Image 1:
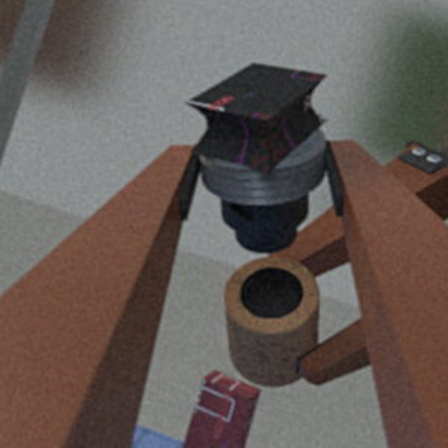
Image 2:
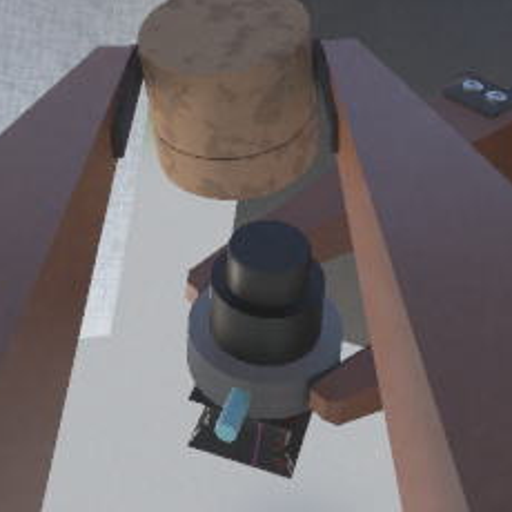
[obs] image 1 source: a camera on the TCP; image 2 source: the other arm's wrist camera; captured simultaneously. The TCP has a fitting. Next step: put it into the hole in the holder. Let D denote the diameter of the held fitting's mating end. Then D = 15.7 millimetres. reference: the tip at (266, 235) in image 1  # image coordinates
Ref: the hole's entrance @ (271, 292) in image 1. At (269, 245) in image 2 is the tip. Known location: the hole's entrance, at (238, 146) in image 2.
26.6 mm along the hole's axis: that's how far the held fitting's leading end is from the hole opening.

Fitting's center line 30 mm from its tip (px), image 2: (262, 368)

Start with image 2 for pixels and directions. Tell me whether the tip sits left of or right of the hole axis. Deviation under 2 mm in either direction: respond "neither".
Right

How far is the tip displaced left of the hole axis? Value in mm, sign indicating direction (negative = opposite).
-3.4

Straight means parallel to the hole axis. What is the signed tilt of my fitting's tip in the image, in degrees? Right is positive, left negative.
8°

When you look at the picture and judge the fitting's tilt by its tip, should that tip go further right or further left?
The tip should go further left.
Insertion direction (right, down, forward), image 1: [0.02, 0.85, 0.53]
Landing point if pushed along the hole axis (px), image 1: (269, 306)

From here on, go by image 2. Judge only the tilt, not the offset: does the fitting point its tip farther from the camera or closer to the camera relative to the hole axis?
Farther

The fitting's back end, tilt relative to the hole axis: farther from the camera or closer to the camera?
Closer
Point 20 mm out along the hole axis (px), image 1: (269, 240)
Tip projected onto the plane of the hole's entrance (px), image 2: (256, 131)
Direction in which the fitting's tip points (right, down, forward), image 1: [0.03, 0.93, 0.37]
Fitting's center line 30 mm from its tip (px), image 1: (261, 126)

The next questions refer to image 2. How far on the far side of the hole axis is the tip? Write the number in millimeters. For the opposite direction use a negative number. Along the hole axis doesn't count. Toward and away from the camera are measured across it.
+3.4

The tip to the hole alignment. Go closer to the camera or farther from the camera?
Closer

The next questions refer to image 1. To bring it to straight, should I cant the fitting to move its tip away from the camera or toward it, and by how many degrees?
Tip away from the camera, 10°

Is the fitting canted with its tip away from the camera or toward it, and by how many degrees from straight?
Tip toward the camera, 10°
